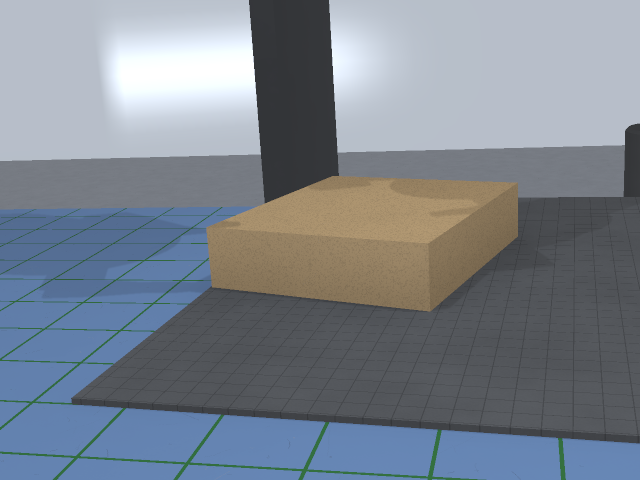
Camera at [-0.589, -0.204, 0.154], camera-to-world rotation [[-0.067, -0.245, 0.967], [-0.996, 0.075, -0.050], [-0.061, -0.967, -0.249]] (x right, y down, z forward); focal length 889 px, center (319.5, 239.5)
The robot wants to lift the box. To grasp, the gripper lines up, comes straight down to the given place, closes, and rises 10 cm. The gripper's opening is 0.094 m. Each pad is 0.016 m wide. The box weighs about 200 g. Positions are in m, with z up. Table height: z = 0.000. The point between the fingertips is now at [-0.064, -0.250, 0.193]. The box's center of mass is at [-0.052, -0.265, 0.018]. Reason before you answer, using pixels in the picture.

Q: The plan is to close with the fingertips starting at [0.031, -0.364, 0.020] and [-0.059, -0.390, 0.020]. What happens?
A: Open fingertips: [494, 191] and [572, 216]
Their height above the table: 0.020 m
Way in: clear.
Between the pads: nothing. They close 0.004 m to the side of it.
Answer: The fingers miss it, and close on air.
